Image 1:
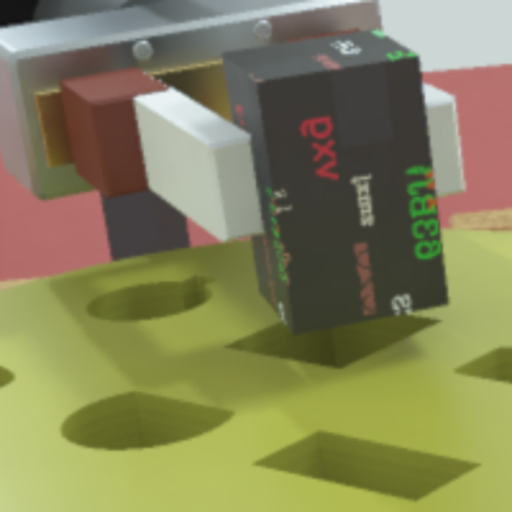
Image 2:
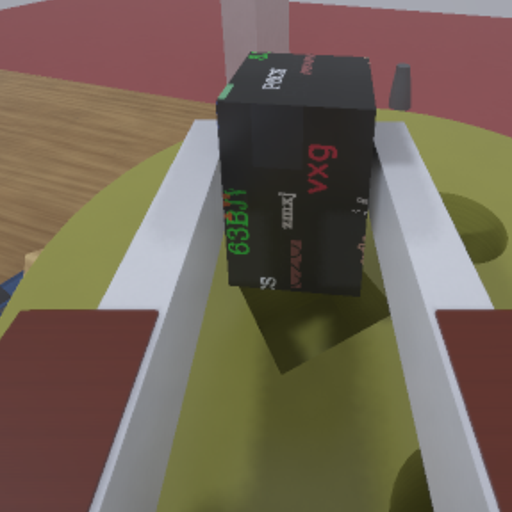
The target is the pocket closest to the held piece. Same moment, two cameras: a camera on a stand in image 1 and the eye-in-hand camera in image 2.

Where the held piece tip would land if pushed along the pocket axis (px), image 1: [357, 340]
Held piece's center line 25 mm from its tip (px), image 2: [301, 179]
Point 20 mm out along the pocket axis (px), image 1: [323, 255]
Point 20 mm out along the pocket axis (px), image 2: [310, 241]
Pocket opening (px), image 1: [333, 333]
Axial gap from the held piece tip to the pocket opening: 1.1 cm
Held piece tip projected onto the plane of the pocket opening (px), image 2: [300, 267]

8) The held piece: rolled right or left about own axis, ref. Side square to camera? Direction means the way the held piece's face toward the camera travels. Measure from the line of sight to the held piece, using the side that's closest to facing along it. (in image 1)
Right

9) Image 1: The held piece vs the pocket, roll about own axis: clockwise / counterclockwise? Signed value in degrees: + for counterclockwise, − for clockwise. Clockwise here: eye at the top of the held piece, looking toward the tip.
-34.0
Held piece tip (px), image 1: [352, 298]
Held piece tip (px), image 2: [300, 243]

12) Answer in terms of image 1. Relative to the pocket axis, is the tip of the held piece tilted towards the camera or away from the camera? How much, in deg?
0.1° away
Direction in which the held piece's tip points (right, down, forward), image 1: [0.08, 0.90, 0.43]
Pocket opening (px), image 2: [310, 289]
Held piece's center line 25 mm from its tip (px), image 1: [338, 198]

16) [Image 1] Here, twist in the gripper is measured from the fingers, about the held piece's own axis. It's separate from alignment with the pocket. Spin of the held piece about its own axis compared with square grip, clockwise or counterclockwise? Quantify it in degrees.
5.8° clockwise

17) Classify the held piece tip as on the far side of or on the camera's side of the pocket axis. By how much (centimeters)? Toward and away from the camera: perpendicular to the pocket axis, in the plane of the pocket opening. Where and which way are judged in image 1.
0.8 cm to the camera's side

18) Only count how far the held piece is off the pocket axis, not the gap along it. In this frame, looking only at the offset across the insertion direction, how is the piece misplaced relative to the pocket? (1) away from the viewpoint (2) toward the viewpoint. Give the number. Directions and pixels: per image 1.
2
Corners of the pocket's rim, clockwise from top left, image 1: [222, 347], [327, 300], [443, 320], [340, 369]

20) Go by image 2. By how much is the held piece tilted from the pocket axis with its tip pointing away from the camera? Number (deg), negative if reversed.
0.1

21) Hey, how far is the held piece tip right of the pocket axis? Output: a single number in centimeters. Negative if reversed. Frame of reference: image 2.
-0.3

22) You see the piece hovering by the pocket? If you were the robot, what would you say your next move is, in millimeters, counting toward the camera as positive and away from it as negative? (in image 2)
+9 mm

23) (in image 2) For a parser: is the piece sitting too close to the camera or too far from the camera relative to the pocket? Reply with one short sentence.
It is too far from the camera.
